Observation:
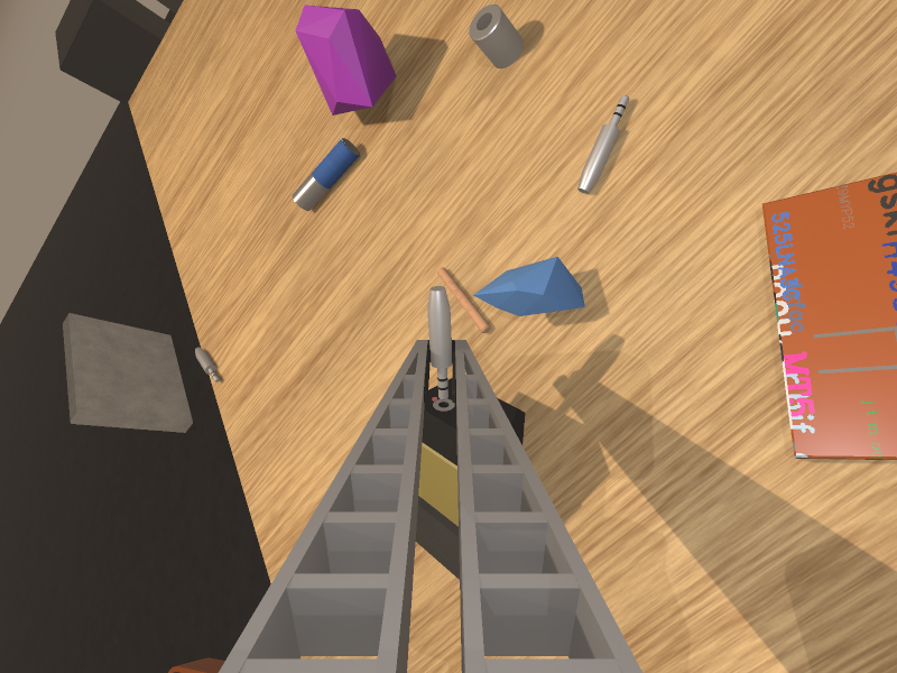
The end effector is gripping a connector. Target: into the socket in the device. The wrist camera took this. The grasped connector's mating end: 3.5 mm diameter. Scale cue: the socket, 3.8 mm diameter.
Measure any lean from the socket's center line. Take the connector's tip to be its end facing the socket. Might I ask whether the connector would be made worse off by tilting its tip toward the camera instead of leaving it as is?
Yes
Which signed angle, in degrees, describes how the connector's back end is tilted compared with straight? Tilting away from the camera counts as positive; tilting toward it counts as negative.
+2°
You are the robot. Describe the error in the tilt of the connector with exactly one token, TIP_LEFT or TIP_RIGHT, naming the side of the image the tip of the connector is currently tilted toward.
TIP_RIGHT
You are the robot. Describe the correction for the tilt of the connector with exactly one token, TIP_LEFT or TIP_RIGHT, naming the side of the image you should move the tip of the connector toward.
TIP_LEFT
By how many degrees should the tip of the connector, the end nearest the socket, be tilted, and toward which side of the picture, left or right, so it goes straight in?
2° to the left
